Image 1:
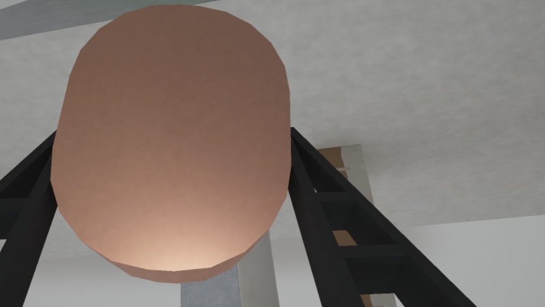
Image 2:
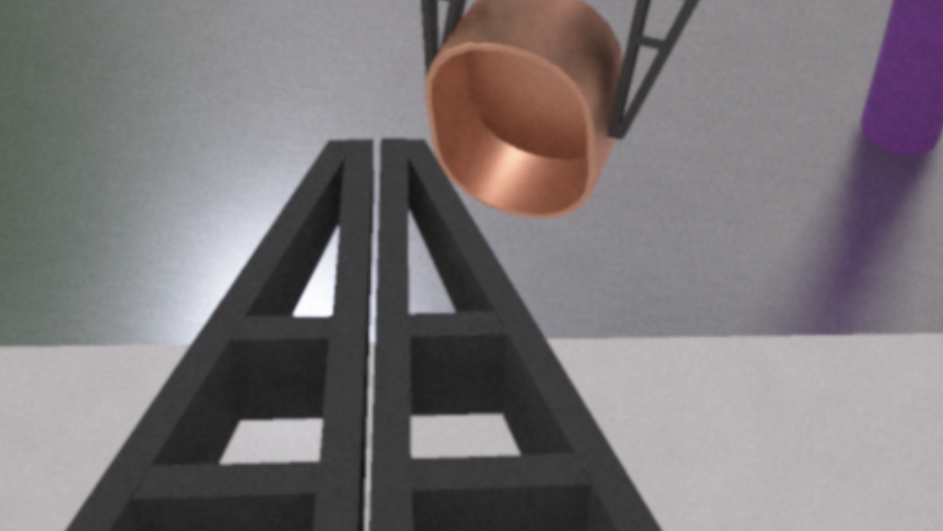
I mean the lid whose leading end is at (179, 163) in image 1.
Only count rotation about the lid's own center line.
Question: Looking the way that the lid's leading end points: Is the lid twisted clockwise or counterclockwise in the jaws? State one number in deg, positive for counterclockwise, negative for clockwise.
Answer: -5

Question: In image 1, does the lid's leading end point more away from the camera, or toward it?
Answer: away

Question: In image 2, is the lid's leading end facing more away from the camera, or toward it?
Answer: toward

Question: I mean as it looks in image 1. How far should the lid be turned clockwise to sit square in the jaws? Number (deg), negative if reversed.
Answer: -5
